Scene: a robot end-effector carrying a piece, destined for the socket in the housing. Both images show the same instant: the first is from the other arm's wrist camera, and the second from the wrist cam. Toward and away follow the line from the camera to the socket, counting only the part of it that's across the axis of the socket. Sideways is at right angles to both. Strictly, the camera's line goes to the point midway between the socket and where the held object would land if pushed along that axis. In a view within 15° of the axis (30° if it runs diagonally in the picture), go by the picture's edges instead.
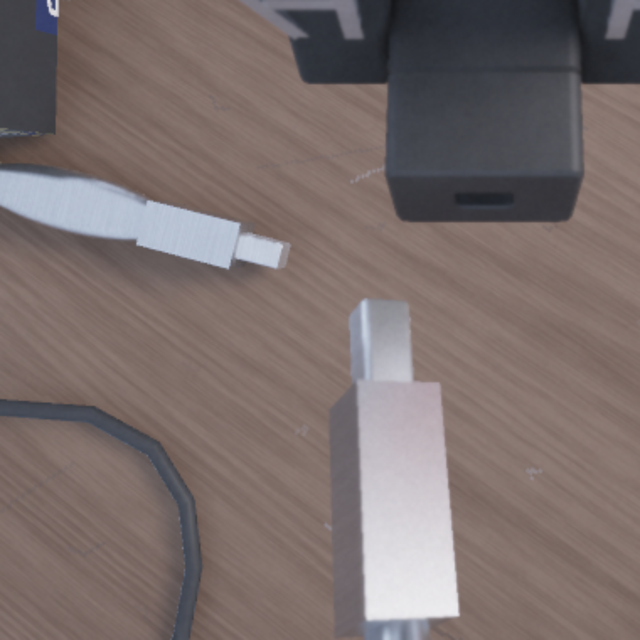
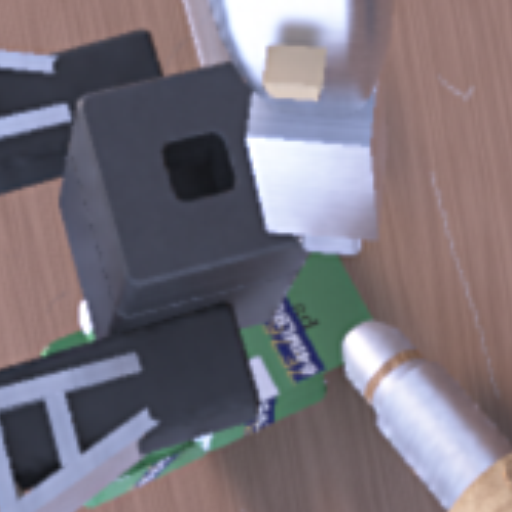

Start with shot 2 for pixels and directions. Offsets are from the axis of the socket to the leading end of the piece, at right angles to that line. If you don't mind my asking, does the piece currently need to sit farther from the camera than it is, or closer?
farther

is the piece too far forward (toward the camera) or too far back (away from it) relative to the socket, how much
too far forward, 2.9 mm

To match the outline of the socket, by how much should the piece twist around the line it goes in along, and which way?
Anticlockwise, 24°.

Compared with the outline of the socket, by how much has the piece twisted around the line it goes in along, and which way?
Clockwise, 24°.

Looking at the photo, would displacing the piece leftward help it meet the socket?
Yes

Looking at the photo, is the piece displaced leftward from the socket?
No

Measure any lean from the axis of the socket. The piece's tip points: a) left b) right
b

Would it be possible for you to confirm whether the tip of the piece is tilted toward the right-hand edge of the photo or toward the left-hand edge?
It is tilted toward the right-hand edge.
